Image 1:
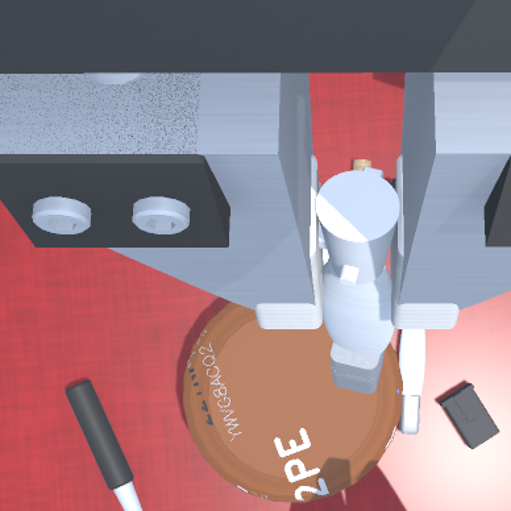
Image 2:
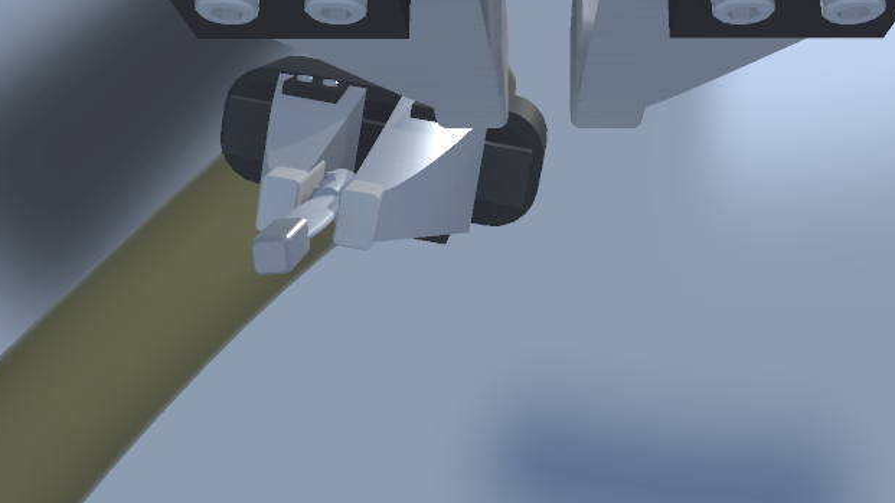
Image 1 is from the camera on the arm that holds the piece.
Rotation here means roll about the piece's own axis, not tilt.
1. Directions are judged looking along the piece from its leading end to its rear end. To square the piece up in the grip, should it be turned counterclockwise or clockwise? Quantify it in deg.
14.2 degrees clockwise
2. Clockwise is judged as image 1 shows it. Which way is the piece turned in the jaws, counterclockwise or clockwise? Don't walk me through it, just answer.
clockwise
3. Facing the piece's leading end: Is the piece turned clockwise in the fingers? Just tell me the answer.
no
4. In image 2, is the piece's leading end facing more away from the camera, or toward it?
toward
